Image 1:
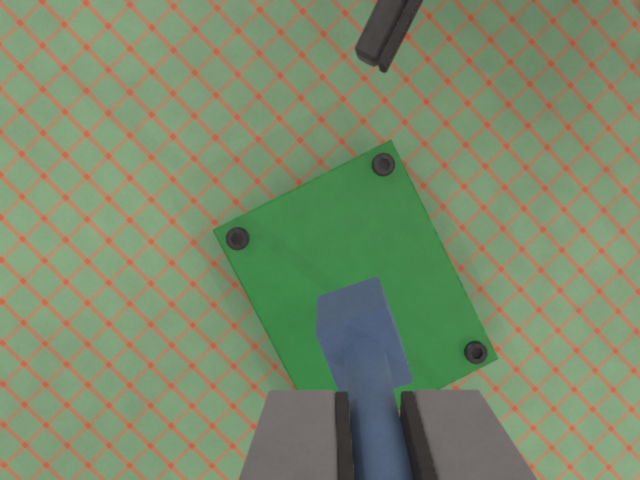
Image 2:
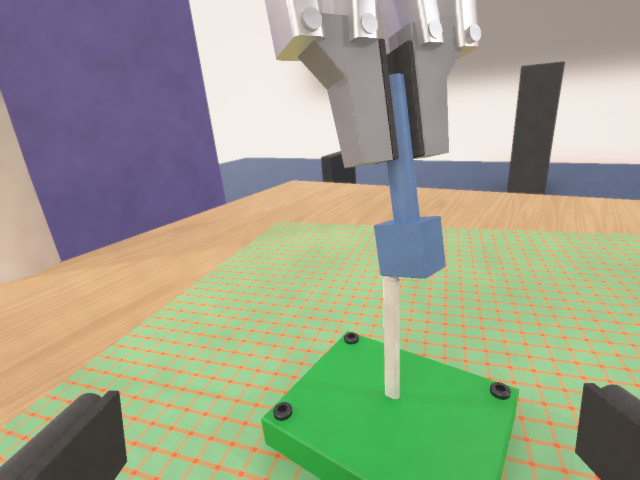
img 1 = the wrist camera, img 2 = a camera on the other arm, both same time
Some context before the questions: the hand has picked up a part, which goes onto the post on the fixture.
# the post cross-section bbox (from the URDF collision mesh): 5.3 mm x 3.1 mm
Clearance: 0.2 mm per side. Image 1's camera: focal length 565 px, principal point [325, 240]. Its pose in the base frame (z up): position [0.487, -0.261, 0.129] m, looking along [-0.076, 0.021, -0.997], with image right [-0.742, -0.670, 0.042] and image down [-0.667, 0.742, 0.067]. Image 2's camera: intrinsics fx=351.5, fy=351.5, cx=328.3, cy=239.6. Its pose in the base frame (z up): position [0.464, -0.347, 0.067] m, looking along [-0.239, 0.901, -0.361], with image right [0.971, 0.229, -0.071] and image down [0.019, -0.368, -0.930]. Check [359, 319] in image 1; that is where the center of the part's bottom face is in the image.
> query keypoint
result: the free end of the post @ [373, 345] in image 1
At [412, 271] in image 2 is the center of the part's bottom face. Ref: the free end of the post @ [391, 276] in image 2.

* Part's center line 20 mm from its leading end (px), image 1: [366, 371]
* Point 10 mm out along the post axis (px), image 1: [379, 359]
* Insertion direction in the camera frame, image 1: [-0.04, -0.07, 1.00]
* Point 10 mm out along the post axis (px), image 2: [390, 246]
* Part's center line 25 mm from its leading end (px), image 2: [402, 186]
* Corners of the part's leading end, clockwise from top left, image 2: [379, 275], [401, 264], [447, 266], [426, 279]
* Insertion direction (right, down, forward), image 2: [0.07, 0.93, 0.36]
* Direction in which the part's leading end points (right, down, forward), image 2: [0.15, 0.98, 0.14]
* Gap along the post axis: 3 mm
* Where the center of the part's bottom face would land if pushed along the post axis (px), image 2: [412, 281]
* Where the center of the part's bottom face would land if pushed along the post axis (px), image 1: [357, 316]
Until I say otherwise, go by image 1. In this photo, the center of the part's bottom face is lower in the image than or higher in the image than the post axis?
Higher
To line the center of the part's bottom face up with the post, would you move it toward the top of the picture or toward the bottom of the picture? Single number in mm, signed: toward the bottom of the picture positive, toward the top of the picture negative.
6
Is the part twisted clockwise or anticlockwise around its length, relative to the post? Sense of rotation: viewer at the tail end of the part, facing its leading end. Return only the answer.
Clockwise
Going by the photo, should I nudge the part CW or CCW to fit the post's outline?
Nudge it 7° CCW.
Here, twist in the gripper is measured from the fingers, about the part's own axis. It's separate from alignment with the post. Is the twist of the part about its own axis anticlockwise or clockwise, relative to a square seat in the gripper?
Anticlockwise
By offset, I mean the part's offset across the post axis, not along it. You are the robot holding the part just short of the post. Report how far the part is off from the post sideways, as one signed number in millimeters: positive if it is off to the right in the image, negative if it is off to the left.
-3 mm
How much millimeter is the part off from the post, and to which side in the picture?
3 mm to the left
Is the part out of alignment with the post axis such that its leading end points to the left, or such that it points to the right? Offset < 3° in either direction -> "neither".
neither
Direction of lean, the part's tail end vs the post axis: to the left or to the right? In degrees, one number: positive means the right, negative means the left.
-2
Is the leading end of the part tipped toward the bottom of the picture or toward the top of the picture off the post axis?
Up
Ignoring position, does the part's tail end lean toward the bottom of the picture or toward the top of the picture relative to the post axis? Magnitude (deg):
13° down
